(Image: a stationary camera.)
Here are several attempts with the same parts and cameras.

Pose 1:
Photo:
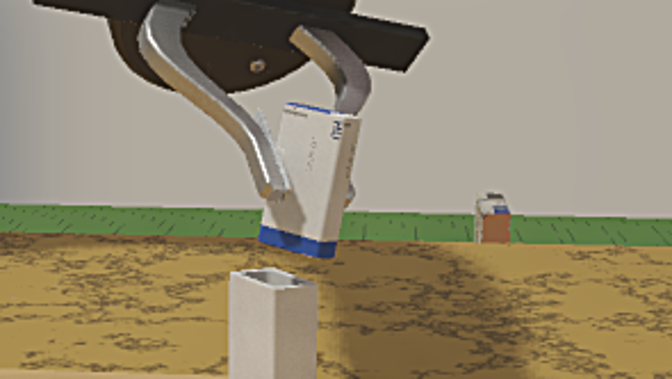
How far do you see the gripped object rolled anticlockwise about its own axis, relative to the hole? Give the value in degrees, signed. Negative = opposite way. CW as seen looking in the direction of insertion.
+26
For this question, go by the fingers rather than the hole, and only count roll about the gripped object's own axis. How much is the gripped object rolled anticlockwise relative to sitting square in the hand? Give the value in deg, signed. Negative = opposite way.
+26
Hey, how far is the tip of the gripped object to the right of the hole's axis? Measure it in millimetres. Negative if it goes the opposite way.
+6
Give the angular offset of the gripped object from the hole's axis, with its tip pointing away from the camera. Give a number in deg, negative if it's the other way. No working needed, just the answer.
-2

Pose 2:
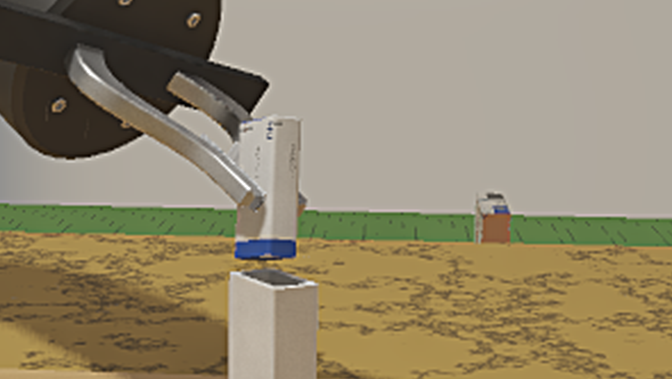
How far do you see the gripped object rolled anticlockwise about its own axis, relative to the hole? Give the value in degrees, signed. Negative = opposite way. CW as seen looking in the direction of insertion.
-1
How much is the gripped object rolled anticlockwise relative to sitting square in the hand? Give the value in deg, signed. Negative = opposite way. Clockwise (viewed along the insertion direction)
-26
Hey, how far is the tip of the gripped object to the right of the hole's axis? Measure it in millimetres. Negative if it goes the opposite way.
-2
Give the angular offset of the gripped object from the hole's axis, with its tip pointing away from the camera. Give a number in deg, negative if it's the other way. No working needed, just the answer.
-15

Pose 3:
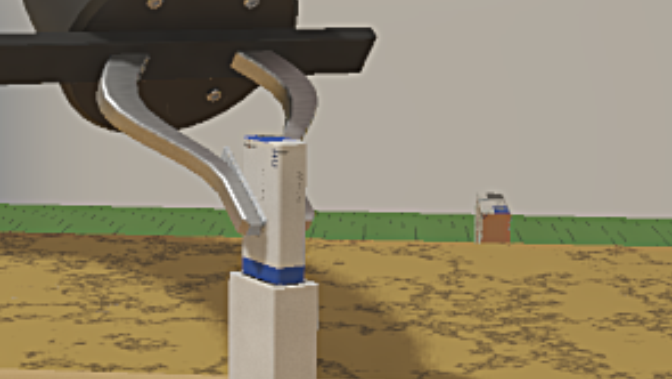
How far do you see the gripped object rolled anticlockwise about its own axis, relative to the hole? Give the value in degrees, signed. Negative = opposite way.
0
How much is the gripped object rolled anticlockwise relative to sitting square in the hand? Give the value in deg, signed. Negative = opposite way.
0
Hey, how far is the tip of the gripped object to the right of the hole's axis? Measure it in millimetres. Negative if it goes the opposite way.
0
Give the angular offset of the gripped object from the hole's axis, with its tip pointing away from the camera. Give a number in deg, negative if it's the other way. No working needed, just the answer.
0

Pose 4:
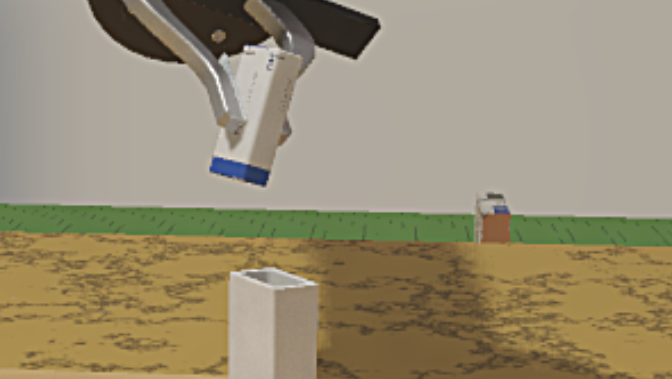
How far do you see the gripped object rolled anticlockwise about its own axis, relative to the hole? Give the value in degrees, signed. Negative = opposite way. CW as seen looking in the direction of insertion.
0
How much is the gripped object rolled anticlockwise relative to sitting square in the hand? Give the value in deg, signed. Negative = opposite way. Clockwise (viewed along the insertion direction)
0
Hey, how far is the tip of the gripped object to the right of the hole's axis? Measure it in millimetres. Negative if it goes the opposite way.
-11
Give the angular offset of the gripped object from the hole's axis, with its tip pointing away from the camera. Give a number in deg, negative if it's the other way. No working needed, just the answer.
-9

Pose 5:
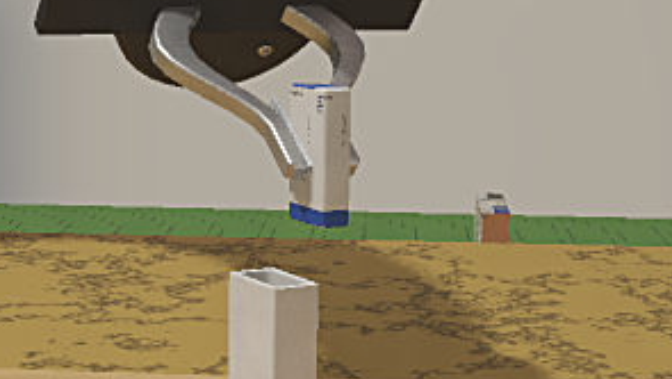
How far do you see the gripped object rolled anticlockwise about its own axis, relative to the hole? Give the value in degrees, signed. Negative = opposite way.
-3
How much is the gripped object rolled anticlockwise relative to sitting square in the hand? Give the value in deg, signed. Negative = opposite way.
0
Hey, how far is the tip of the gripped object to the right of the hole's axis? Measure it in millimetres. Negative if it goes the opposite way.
+13
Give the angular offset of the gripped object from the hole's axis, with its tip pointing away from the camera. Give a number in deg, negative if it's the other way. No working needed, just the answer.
0

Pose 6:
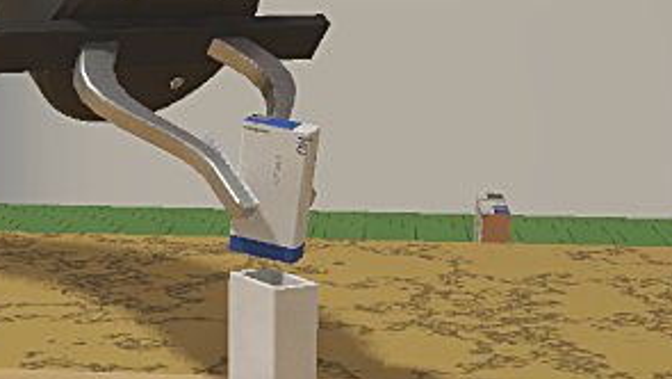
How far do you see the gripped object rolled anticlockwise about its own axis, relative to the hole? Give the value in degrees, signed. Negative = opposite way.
+40
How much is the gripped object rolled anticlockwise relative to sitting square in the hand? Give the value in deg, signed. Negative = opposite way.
+30
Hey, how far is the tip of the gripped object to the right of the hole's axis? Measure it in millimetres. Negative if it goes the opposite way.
-2
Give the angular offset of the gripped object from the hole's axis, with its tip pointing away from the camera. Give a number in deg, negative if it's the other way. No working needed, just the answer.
+7

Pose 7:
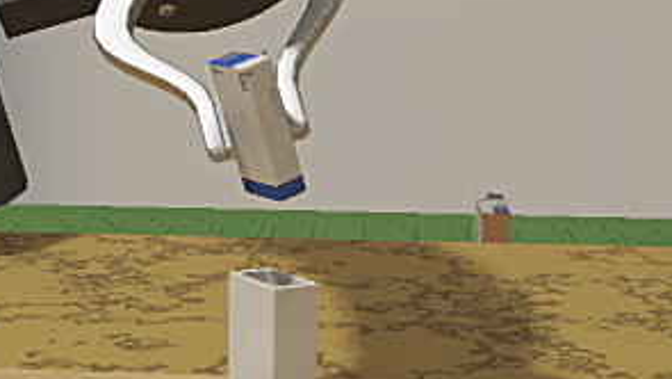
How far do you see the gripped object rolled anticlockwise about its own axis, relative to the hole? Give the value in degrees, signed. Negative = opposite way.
0
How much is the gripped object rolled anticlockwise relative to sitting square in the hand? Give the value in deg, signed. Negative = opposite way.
+27
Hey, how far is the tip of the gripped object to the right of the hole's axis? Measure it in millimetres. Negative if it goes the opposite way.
0
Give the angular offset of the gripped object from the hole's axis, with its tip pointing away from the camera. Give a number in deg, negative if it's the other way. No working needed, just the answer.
+10

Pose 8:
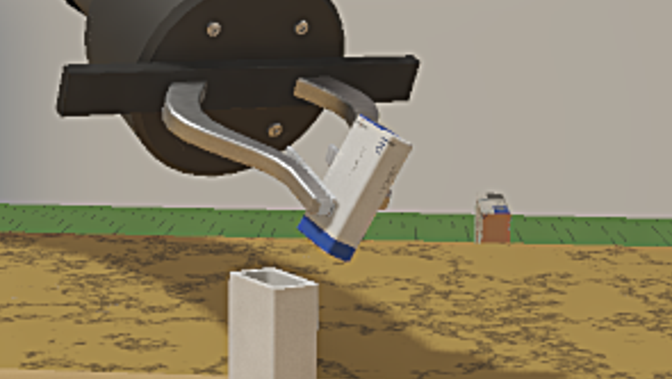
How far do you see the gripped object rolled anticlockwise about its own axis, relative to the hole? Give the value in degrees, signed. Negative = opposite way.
-1
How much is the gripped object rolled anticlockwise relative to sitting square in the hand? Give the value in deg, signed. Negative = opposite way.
-4
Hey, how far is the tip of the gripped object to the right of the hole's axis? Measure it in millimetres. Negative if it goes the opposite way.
+15
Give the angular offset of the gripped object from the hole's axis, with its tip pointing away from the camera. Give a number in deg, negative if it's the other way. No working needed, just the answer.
-1
